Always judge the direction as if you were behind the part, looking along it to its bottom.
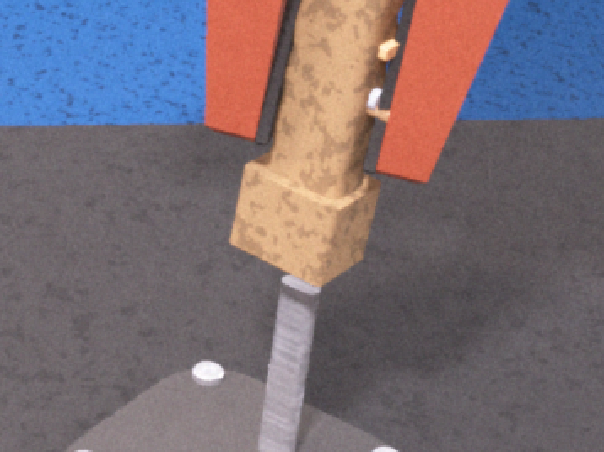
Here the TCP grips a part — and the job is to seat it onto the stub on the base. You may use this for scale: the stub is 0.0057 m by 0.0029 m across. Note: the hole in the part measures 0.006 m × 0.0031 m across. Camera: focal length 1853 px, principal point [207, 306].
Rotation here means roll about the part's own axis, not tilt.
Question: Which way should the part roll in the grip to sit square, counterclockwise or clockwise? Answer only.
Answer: Counterclockwise
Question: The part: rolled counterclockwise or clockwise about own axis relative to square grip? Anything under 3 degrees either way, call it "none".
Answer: Clockwise
